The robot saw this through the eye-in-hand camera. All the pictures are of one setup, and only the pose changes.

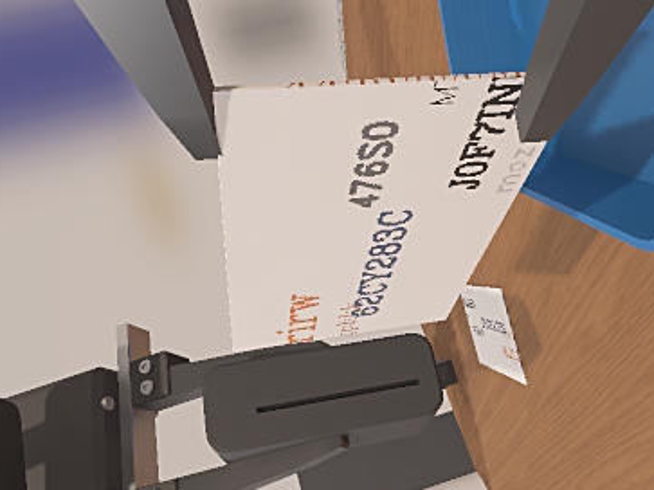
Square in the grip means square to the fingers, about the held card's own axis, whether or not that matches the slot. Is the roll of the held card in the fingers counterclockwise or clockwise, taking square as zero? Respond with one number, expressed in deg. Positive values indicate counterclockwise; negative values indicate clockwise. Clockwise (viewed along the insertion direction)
+8

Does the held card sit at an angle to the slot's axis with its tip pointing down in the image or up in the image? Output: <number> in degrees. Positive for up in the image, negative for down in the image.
-5

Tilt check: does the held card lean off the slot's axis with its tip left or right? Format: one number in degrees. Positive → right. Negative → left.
-5

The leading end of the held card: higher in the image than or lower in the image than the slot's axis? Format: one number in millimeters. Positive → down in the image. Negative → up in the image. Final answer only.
0.0

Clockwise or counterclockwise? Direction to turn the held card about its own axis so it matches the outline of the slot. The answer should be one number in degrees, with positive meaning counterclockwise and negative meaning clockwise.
-1
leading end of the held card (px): (343, 334)
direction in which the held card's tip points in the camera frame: [-0.17, 0.49, 0.86]

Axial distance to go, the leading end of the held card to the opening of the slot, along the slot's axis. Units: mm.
Hard to tell from nearly end-on: probably 51 to 74 mm. A look from the side would settle it.

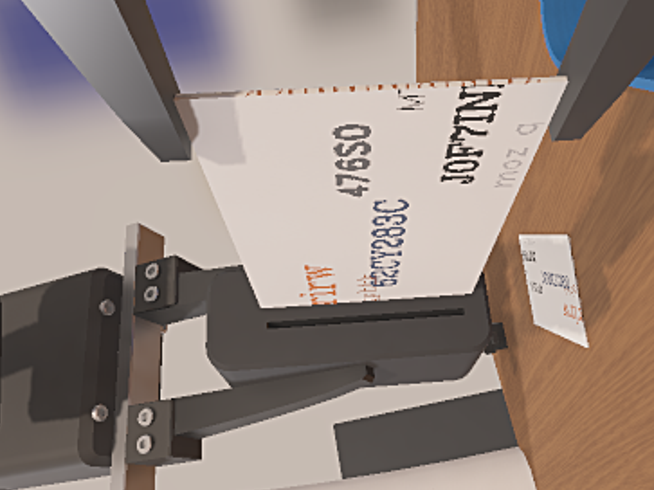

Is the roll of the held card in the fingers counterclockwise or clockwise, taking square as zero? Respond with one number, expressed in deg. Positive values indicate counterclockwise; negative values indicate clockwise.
0

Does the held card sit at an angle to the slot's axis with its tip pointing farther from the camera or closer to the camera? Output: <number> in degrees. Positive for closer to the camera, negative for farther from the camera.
0

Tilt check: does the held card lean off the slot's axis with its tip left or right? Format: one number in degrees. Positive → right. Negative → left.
0

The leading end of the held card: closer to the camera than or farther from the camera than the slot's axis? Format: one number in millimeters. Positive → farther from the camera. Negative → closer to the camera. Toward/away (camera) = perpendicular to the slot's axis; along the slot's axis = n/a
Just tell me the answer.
0.0

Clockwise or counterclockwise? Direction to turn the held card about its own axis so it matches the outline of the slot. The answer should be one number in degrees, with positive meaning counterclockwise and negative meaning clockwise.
0
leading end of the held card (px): (367, 299)
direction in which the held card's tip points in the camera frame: [-0.04, 0.37, 0.93]
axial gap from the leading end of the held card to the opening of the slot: 15.6 mm

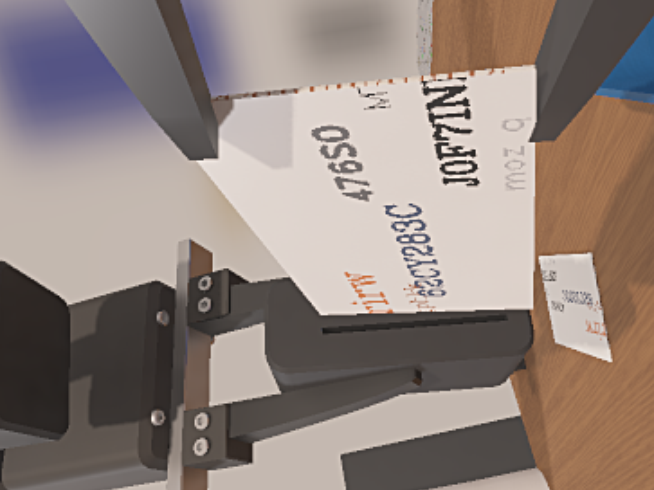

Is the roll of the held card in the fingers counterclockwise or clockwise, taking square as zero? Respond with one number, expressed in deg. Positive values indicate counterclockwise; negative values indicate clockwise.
-8

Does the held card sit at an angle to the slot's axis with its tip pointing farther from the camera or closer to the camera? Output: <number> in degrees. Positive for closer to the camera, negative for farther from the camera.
-3

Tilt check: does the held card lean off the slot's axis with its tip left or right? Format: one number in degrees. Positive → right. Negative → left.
+13

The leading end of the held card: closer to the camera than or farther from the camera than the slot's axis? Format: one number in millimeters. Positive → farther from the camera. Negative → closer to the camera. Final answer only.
-6.5

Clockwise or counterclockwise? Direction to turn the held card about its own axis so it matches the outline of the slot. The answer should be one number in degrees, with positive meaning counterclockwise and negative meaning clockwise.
+8
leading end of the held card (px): (424, 310)
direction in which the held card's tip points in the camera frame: [0.19, 0.41, 0.89]
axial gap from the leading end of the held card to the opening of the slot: 27.8 mm

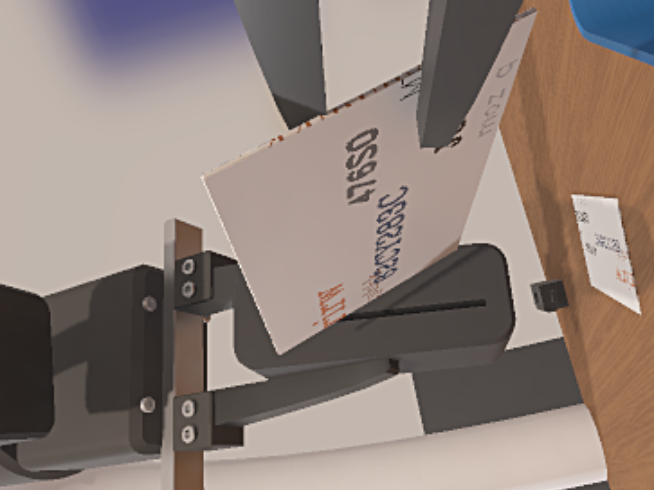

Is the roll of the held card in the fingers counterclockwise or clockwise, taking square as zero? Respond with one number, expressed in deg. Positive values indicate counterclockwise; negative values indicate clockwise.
+28

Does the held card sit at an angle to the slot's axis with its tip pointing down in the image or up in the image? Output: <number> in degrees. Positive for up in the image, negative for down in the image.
-5

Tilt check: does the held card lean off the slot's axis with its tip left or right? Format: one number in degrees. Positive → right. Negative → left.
-7

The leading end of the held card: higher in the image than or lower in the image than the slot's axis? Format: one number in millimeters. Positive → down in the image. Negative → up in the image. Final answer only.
+0.2

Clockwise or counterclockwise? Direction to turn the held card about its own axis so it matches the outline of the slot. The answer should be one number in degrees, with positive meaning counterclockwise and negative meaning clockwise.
-28
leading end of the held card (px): (370, 299)
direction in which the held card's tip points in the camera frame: [-0.04, 0.37, 0.93]

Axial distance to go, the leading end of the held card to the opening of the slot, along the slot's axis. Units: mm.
Hard to tell from nearly end-on: probably 6 to 26 mm. A look from the side would settle it.
